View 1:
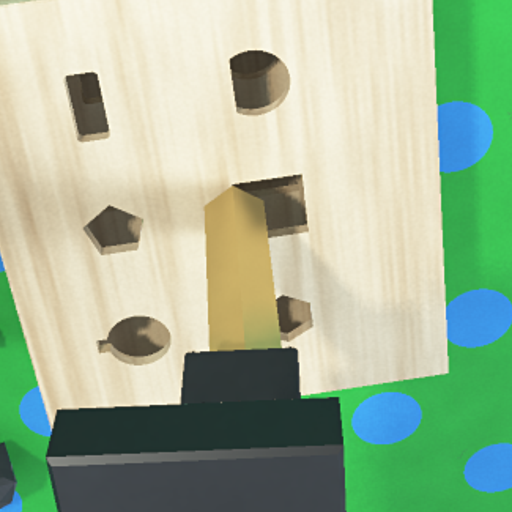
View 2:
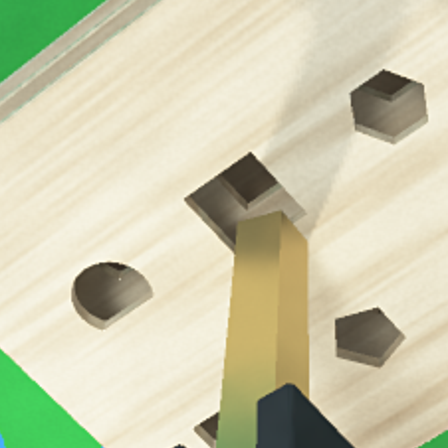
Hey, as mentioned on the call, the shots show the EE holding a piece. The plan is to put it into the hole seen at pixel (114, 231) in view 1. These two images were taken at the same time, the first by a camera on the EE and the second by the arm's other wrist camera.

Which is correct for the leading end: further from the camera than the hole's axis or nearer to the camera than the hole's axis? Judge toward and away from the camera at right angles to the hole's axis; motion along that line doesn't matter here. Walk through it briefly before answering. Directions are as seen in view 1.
View 1: leading end at (234, 211), hole at (114, 231)
View 2: leading end at (269, 241), hole at (367, 338)
Let g be the gap along the axis, d the offset away from view 1's camera, and s the offset to the right in view 1
s ≈ 23.1 mm
In view 1 it looks -4.9 mm out along the axis: 0.58 g + 0.81 d - 0.08 s = -4.9
In view 2 it looks -14.5 mm out along the axis: 0.59 g - 0.39 d - 0.7 s = -14.5
Solving: g = 0.2 mm, d = -3.9 mm
Answer: Nearer

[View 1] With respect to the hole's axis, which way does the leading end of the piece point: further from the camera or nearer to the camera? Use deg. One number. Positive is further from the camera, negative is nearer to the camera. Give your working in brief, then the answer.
Leading end at (234, 211)
30 mm back along its center line: (243, 319)
If it were straight, that would be at (246, 314)
The difference has a component of 4.3 px further from the camera
At about 4.74 px/mm, that's 4.3 / 4.74 = 0.9 mm
Its tail end leans asin(0.9 / 30) = 2° that way, so its leading end points nearer to the camera
Answer: -2

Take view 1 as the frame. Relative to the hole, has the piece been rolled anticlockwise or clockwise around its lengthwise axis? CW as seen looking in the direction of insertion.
Clockwise

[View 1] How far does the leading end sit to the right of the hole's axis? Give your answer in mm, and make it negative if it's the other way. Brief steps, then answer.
Leading end at (234, 211), hole at (114, 231)
Gap along the axis ≈ 0.4 mm
Pushed straight in, it lands at (234, 210)
Its miss has a component of 120.0 px to the right
Scale that way ≈ 5.19 px/mm
Offset = 120.0 / 5.19 = 23.1 mm
Answer: 23.1

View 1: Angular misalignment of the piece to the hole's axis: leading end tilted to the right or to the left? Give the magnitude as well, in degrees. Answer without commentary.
Right, 1°

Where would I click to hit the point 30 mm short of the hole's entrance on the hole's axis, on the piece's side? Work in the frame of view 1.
(107, 338)

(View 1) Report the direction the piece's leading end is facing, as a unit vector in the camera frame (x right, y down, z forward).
[-0.06, -0.46, 0.88]

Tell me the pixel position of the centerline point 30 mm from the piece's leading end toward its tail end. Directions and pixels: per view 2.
(263, 363)

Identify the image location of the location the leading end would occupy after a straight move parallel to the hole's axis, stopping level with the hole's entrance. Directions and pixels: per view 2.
(269, 240)
